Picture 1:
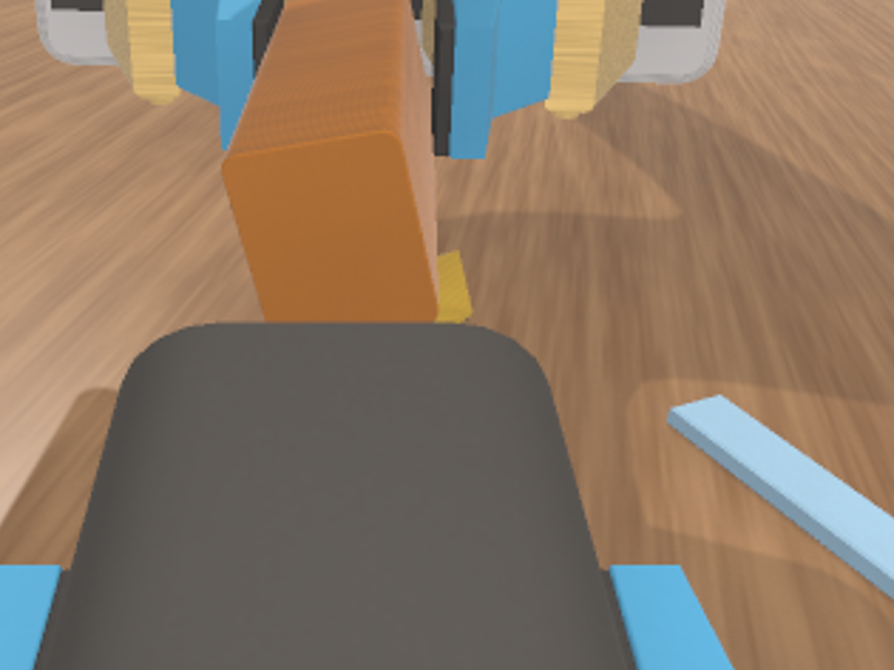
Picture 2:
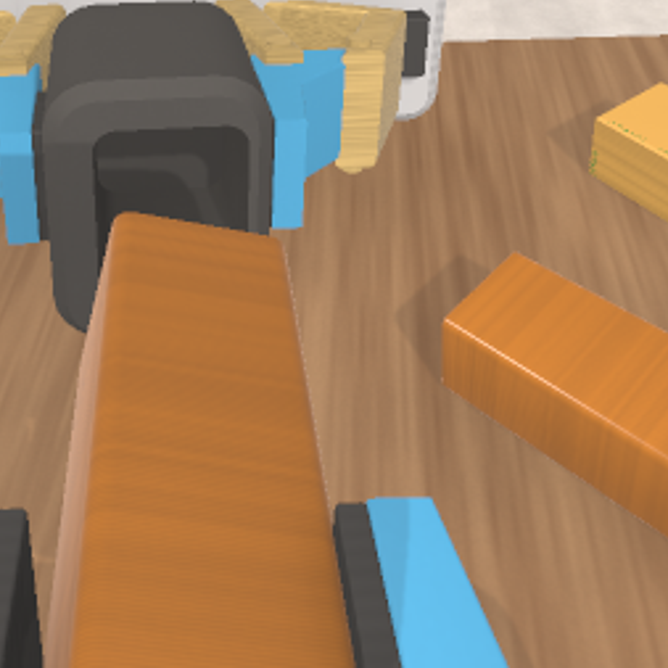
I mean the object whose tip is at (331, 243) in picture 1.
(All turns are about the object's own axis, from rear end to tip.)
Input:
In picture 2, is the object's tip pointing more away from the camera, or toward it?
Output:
away

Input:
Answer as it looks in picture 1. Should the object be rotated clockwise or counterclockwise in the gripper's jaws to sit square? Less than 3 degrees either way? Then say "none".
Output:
clockwise

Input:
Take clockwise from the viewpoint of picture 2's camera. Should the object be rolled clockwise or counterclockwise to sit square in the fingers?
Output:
counterclockwise

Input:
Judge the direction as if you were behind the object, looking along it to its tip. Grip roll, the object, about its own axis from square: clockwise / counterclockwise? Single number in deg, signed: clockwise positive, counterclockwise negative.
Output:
12.8

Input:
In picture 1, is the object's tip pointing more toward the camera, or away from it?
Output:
toward
